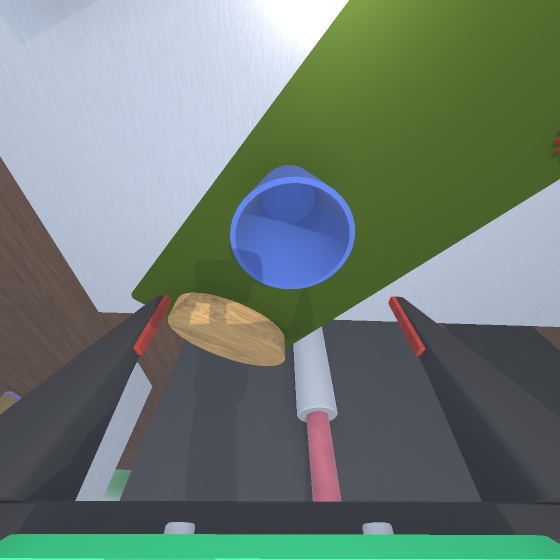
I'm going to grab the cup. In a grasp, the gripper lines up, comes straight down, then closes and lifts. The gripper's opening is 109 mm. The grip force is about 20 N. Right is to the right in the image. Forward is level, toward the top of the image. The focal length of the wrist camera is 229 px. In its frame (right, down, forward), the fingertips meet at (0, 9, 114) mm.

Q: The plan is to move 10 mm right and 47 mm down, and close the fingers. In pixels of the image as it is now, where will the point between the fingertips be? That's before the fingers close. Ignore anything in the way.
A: (294, 249)

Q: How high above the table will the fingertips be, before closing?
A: 103 mm

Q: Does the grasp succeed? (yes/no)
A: no

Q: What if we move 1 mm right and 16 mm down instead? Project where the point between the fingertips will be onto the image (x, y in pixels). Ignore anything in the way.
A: (281, 279)

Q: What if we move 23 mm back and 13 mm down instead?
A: (279, 313)
